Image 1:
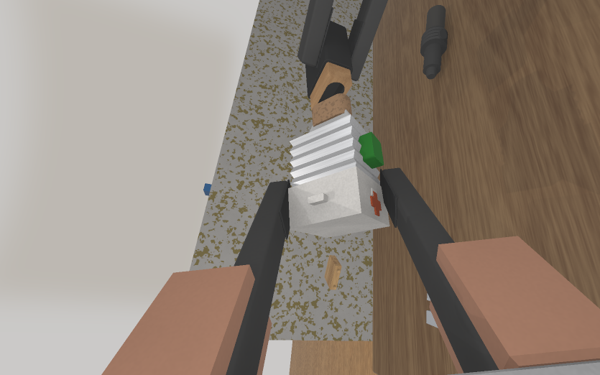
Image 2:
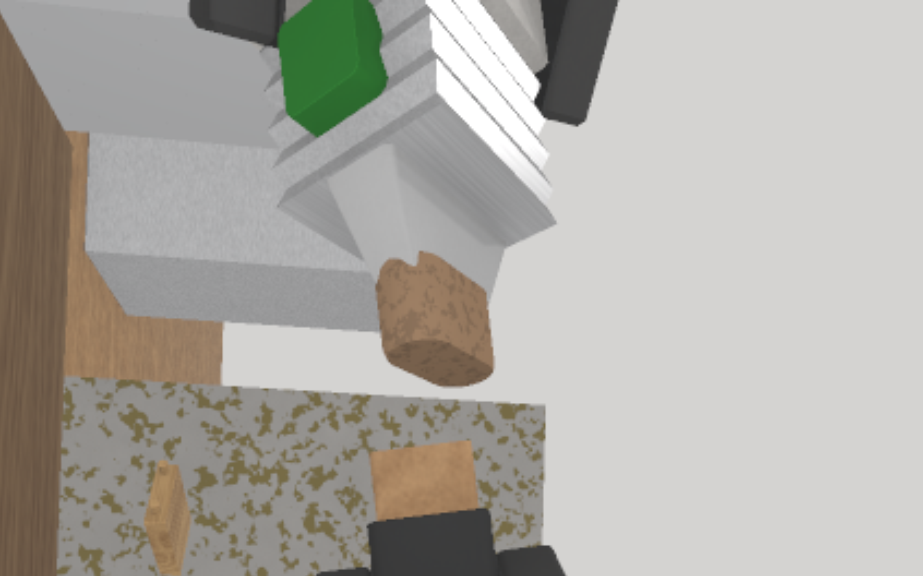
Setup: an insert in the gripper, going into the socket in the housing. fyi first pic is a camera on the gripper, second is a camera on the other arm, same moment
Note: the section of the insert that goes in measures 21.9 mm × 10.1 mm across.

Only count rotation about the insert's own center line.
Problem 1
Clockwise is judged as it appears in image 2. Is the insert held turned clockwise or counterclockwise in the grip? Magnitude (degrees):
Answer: 28 degrees clockwise
